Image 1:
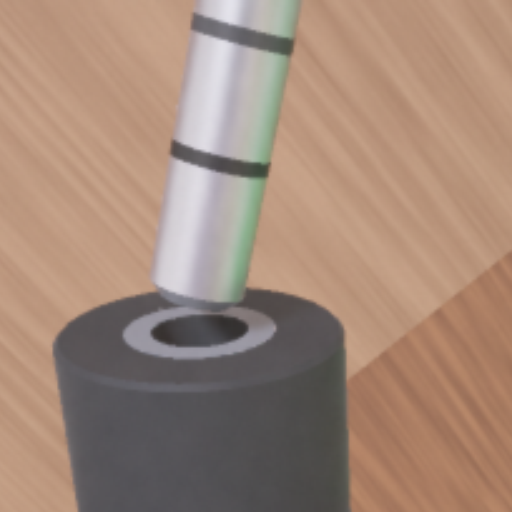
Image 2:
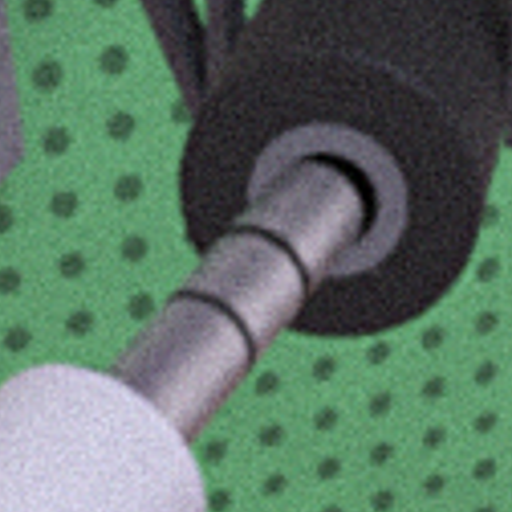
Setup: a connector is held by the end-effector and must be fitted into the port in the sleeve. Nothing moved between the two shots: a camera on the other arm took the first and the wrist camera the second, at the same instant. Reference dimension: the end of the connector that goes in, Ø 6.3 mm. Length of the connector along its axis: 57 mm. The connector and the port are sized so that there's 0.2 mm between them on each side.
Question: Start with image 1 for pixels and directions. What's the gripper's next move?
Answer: Tilt the connector's rear end 15° to the left and 4° nearer to the camera, pivoting on its leading end. Move the connector 1.2 mm further from the camera. Then push it straight in.
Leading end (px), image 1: (194, 301)
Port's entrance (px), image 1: (200, 330)
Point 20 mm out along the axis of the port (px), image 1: (170, 15)
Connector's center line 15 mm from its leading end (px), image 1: (236, 67)
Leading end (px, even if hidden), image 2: (321, 200)
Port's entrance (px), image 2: (327, 201)
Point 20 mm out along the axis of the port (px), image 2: (270, 346)
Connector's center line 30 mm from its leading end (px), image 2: (94, 471)
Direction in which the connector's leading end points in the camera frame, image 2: [0.41, -0.61, 0.68]
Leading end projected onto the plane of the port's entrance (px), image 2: (327, 184)
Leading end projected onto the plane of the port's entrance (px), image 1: (197, 336)
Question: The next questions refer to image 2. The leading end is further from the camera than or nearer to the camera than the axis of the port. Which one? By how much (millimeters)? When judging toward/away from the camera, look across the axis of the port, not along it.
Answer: Nearer, 1.1 mm
